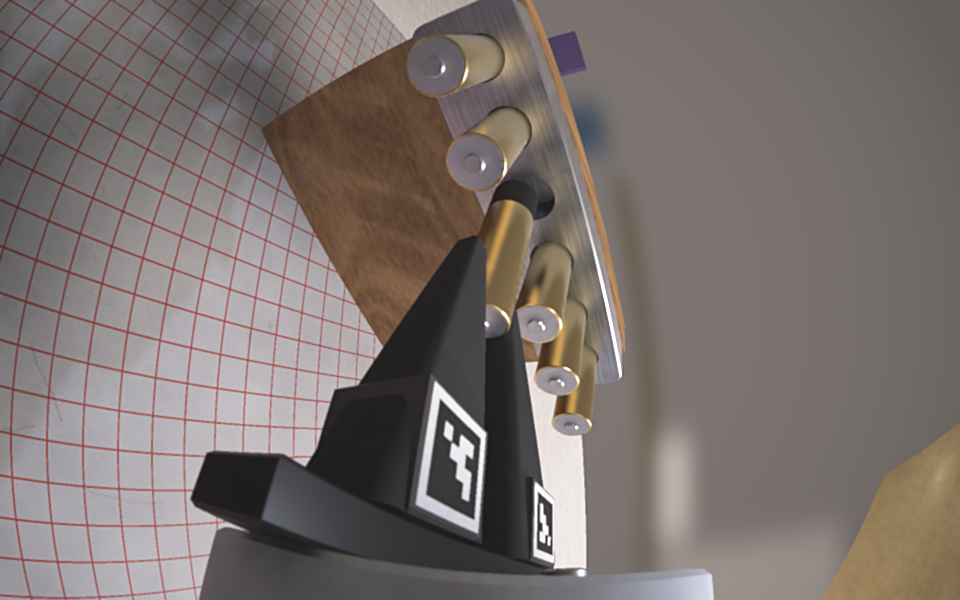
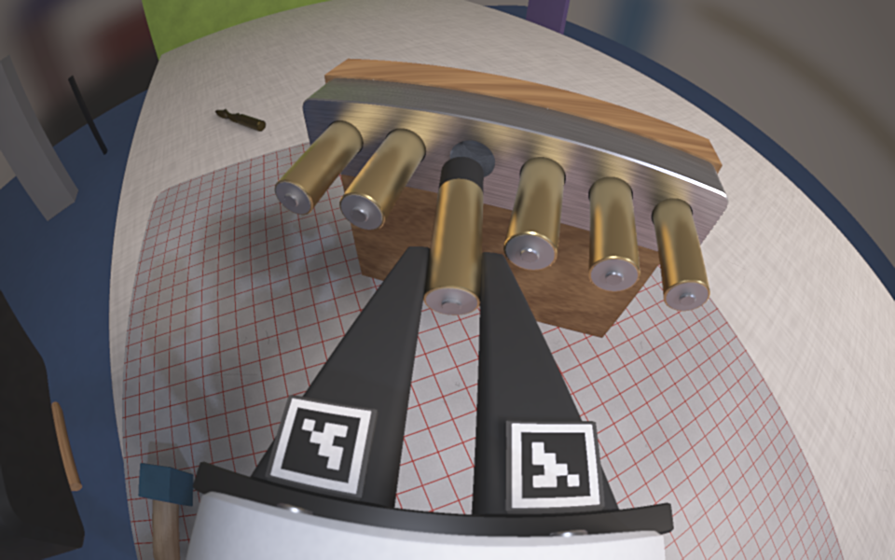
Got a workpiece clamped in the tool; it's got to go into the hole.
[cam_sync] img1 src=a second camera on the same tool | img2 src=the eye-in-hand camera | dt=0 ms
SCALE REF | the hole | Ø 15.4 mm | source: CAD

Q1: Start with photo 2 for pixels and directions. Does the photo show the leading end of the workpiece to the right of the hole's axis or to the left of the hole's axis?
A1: left

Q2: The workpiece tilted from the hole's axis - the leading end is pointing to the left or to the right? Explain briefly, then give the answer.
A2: Leading end at (462, 172)
50 mm back along its center line: (451, 302)
If it were straight, that would be at (411, 290)
The difference has a component of 41.6 px to the right
At about 4.05 px/mm, that's 41.6 / 4.05 = 10.3 mm
Its back end leans asin(10.3 / 50) = 12° that way, so its leading end points to the left
Answer: left

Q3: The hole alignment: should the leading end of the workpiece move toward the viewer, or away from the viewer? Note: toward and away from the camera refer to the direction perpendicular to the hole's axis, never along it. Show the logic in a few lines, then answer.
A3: Photo 2: leading end at (462, 172), hole at (472, 160)
Photo 1: leading end at (515, 198), hole at (531, 198)
Let g be the gap along the axis, d the offset away from photo 2's camera, and s the offset to the right in photo 2
s ≈ -1.4 mm
In photo 2 it looks 5.2 mm out along the axis: 0.58 g + 0.81 d + 0.01 s = 5.2
In photo 1 it looks -4.6 mm across the axis (right is positive): -0.91 d + 0.41 s = -4.6
Solving: g = 2.8 mm, d = 4.4 mm
Answer: toward
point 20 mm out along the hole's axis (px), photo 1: (520, 225)
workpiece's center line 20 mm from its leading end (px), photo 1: (504, 237)
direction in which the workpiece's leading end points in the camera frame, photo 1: [0.23, -0.75, 0.62]
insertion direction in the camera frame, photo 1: [0.27, -0.59, 0.76]
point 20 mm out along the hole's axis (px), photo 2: (456, 196)
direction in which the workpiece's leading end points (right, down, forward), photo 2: [0.08, -0.83, 0.56]
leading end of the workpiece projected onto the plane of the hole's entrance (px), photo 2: (464, 168)
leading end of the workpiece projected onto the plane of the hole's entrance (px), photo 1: (517, 194)

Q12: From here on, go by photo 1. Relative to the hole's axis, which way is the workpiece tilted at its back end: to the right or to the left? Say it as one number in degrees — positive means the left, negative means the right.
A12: -6
